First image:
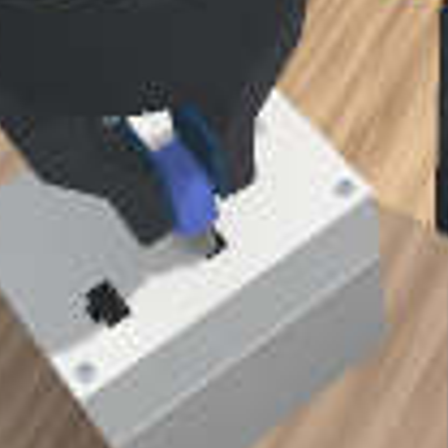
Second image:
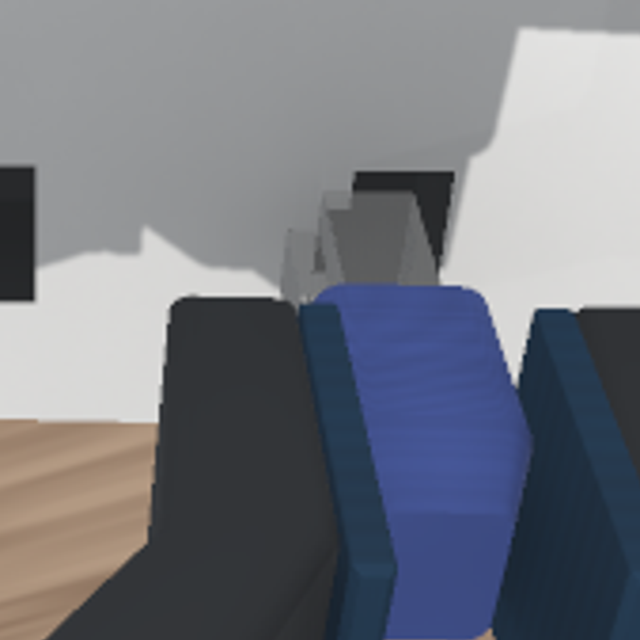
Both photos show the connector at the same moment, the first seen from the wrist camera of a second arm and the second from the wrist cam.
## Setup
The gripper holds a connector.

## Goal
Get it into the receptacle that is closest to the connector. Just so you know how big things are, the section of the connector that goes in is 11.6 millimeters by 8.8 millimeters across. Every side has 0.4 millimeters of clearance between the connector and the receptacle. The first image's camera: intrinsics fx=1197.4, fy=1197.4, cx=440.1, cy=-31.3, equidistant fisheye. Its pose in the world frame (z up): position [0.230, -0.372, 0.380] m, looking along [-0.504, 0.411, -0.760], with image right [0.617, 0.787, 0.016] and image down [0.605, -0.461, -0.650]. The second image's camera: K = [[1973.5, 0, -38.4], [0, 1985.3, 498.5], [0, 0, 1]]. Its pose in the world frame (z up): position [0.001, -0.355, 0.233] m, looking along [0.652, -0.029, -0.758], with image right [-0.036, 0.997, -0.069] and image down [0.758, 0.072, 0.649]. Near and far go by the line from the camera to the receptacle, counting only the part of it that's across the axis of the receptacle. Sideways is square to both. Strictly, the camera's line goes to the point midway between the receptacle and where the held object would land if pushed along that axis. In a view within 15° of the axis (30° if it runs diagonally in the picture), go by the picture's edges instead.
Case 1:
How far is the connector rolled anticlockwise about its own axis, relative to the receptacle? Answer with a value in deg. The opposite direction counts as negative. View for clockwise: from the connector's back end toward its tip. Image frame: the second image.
-2.1
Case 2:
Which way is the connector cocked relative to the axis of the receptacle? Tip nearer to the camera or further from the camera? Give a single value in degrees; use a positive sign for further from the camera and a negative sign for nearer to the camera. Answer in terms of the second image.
+1.2
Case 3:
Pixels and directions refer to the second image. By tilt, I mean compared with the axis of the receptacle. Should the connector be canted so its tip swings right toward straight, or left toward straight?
Right
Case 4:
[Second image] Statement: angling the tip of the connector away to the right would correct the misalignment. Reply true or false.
true
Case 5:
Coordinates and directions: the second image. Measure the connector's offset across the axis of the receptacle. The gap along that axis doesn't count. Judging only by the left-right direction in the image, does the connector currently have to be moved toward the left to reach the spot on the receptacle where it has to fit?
No
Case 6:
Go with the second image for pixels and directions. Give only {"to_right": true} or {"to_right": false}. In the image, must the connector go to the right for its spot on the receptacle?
{"to_right": true}
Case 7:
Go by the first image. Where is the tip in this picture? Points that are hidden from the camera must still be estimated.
x=194, y=240
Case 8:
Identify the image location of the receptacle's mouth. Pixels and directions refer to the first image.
x=204, y=237
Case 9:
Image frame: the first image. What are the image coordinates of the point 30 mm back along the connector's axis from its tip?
x=177, y=175
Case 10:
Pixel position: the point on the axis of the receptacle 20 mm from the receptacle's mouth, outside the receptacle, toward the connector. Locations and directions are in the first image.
x=192, y=199
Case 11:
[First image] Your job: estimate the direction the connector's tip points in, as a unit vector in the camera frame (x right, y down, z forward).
[-0.03, 0.69, 0.72]
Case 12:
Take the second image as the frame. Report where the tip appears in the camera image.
x=356, y=258
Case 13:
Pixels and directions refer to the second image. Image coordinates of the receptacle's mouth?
x=394, y=242
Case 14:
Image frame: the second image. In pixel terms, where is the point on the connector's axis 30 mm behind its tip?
x=419, y=511
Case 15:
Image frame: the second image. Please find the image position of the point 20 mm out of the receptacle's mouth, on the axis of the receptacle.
x=423, y=405
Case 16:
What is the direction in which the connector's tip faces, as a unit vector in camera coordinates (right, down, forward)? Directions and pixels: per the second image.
[0.02, -0.62, 0.78]
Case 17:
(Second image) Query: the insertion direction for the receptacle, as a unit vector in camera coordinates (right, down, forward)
[0.07, -0.65, 0.76]
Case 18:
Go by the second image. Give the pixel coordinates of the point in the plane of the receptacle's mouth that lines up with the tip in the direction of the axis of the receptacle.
x=354, y=243
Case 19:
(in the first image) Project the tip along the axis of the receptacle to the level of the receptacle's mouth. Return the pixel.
x=195, y=243
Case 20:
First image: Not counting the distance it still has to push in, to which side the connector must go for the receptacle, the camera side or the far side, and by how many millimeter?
To the far side, 1 mm.
